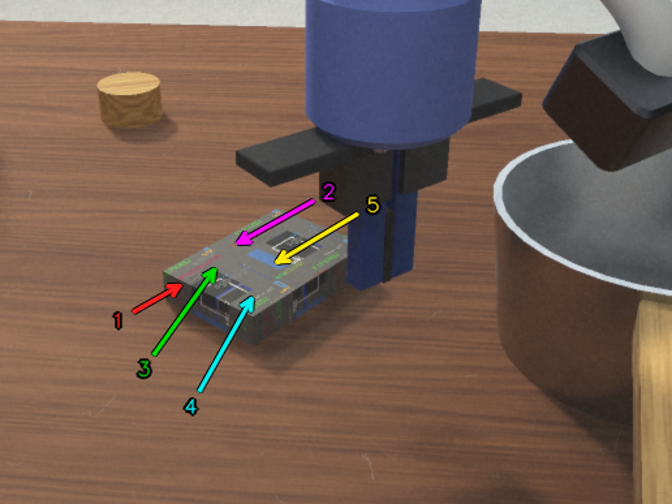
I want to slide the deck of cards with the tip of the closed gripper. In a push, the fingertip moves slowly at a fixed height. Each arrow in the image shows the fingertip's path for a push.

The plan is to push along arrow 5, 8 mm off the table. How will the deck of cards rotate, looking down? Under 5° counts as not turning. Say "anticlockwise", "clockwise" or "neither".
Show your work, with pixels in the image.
The push goes from [356, 214] to [277, 261].
In the image, it goes mostly left.
The center of mass is at [266, 271].
The push's line passes through the center of mass.
Pushing left, through the center of mass, slides it with almost no turn.
Answer: neither
